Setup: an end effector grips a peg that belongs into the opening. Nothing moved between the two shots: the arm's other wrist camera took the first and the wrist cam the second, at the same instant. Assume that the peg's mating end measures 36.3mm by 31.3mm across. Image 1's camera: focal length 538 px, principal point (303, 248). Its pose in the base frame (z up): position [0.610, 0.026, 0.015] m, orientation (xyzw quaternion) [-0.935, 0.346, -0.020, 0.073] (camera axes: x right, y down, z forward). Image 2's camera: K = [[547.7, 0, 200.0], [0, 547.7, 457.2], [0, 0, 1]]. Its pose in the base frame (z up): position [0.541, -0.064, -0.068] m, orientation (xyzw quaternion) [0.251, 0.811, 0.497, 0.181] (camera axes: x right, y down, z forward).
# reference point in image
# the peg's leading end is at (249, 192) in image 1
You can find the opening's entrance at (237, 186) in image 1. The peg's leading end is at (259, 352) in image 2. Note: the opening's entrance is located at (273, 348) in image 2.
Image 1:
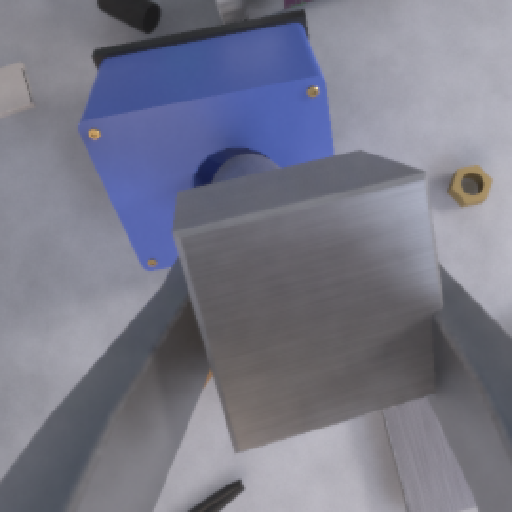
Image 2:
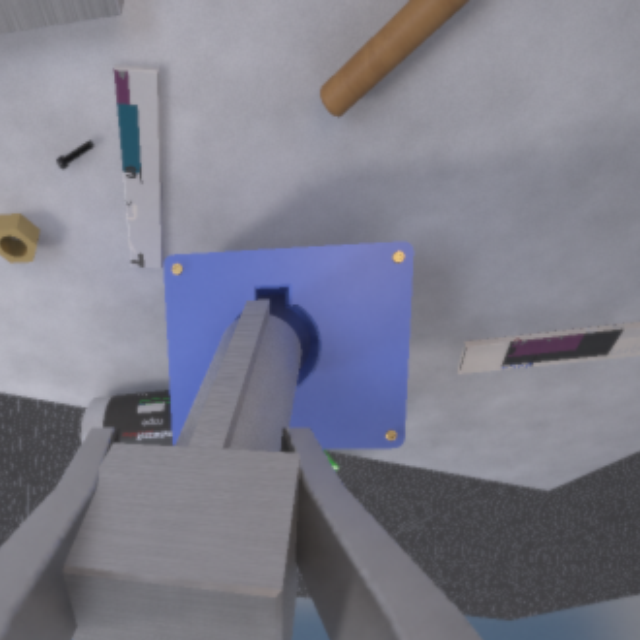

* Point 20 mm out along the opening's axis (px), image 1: (239, 215)
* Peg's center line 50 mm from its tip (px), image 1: (266, 219)
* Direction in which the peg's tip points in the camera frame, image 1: [-0.20, -0.27, 0.94]
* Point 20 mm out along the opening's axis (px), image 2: (273, 350)
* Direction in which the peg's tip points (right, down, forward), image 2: [0.22, -0.60, 0.77]
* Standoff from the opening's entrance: 7.6 mm
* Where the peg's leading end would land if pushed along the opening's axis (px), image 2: (260, 351)
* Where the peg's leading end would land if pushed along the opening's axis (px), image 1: (248, 182)
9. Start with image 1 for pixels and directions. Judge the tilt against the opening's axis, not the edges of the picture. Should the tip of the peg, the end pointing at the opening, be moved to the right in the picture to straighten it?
Yes
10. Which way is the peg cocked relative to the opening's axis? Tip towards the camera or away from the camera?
Away
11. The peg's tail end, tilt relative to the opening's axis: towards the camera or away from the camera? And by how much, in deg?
Towards, 24.3°
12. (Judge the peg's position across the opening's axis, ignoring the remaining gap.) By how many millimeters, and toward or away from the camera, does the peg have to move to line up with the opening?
1.7 mm away from the camera.
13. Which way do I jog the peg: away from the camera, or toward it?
away
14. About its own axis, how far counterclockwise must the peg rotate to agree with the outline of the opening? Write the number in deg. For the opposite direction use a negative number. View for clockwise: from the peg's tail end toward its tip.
0.9
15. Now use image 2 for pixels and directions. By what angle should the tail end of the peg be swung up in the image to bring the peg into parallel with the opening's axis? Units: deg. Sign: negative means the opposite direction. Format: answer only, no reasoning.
23.8
